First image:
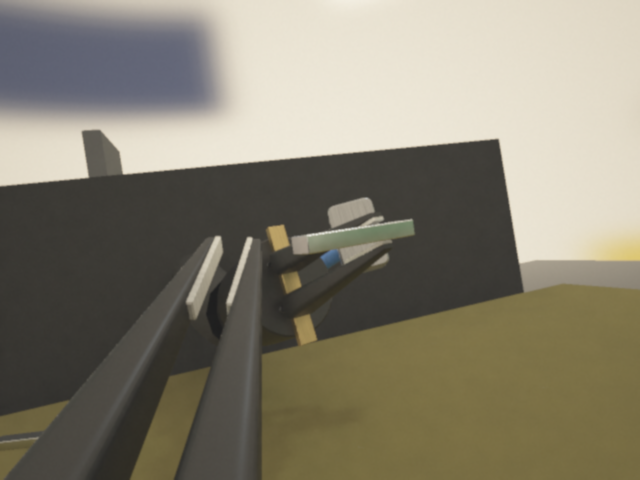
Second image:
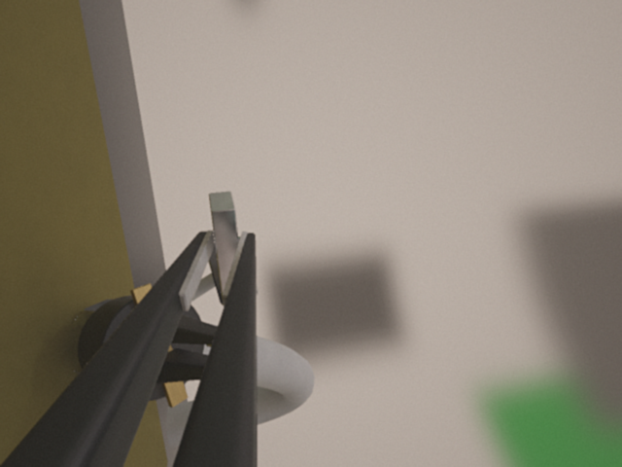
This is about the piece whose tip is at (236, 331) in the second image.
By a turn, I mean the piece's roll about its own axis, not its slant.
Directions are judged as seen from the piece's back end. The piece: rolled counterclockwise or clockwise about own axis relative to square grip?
counterclockwise

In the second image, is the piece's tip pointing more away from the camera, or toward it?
away

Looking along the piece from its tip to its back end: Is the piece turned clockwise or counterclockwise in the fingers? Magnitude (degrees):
clockwise, 17°

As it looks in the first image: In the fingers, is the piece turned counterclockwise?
no
